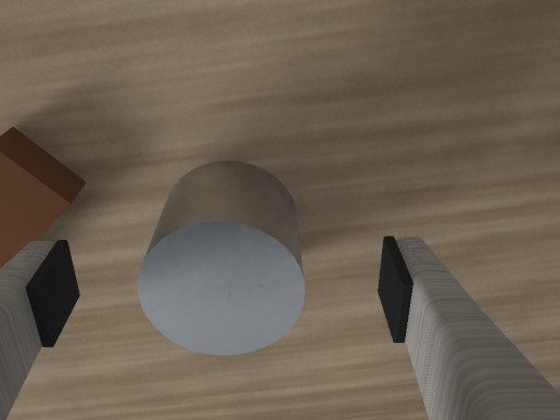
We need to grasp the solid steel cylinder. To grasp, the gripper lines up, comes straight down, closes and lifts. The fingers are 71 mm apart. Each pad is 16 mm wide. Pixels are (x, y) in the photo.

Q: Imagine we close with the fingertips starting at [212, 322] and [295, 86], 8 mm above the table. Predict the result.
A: It's held firmly, and lifts cleanly.
